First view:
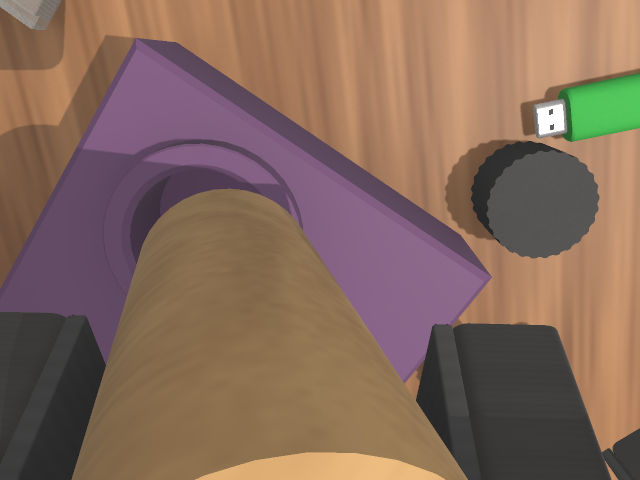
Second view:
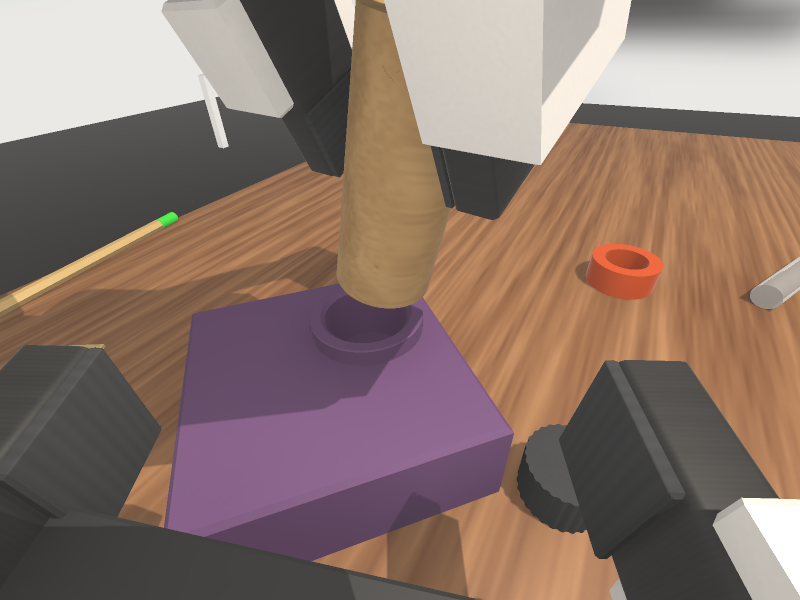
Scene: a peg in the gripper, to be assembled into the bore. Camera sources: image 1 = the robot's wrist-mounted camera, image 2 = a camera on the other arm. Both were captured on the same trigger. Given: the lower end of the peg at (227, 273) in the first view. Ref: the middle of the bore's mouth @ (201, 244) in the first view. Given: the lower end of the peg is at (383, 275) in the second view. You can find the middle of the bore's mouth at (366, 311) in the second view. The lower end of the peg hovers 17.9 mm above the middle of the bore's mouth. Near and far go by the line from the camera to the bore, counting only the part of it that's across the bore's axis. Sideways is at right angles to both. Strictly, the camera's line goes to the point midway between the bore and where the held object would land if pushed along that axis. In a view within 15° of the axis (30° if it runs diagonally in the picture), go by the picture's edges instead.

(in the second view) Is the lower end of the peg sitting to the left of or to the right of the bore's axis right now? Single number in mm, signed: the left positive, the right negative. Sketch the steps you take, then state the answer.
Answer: Tip at (383, 275), bore at (366, 311)
Gap along the axis ≈ 17.9 mm
Pushed straight in, it lands at (385, 319)
Its miss has a component of 18.9 px to the right
Scale that way ≈ 2.9 px/mm
Offset = 18.9 / 2.9 = 6.5 mm
Answer: -6.5
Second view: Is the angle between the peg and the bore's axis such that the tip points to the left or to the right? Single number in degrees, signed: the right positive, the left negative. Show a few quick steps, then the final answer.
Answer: Tip at (383, 275)
30 mm back along its center line: (398, 188)
If it were straight, that would be at (378, 181)
The difference has a component of 19.5 px to the right
At about 3.79 px/mm, that's 19.5 / 3.79 = 5.1 mm
Its tail end leans asin(5.1 / 30) = 10° that way, so its tip points to the left
Answer: -10
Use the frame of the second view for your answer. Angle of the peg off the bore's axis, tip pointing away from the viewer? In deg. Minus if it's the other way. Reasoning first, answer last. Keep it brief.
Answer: If it were straight, the peg would be seen about 57° from end-on
It's seen about 50° from end-on
Its tail end leans 57 - 50 = 7° toward the viewer, so its tip points away from the viewer
Answer: 7
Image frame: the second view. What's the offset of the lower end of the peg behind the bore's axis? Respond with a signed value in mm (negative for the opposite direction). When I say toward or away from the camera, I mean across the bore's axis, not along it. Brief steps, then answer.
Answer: The second view: tip at (383, 275), bore at (366, 311)
The first view: tip at (227, 273), bore at (201, 244)
Let g be the gap along the axis, d the offset away from the second view's camera, and s the offset to the right in the second view
s ≈ 6.5 mm
In the second view it looks 10.8 mm out along the axis: 0.79 g + 0.62 d - 0.02 s = 10.8
In the first view it looks 6.3 mm across the axis (right is positive): -0.98 d + 0.21 s = 6.3
Solving: g = 17.8 mm, d = -5.0 mm
Answer: -5.0
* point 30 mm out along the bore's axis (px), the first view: (158, 306)
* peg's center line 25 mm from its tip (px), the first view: (238, 339)
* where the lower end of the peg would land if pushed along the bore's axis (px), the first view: (243, 241)
